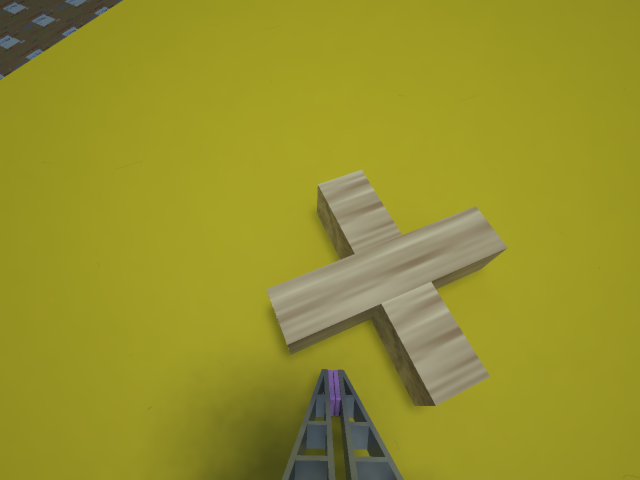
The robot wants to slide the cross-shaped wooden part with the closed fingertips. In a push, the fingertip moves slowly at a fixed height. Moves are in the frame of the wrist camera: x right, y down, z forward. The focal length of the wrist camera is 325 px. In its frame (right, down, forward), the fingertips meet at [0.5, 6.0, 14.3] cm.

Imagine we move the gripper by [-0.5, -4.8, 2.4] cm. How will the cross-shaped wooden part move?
It slides, and turns clockwise by about 30° (seen from above).

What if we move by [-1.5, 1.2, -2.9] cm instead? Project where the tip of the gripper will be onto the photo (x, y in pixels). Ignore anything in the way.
[293, 448]

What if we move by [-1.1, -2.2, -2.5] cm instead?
[304, 346]

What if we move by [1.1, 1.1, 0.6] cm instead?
[356, 395]

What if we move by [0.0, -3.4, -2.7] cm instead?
[335, 314]
